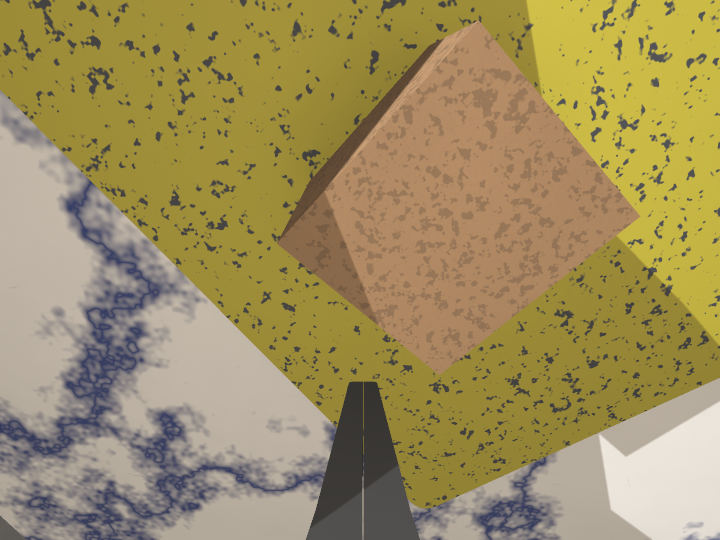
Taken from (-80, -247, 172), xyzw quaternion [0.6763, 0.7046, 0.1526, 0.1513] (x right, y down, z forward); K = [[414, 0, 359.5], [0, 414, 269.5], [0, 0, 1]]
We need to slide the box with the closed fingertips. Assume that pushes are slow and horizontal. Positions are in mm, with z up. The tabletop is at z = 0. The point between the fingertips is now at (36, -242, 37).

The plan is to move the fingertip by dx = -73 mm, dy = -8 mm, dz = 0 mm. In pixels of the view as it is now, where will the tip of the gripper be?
(347, 220)

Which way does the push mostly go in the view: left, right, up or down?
up

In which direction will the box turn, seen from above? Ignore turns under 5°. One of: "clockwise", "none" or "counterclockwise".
clockwise

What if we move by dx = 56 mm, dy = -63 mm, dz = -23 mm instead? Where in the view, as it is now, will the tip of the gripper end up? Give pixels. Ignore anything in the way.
(236, 439)

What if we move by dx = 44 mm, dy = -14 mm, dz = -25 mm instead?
(331, 423)
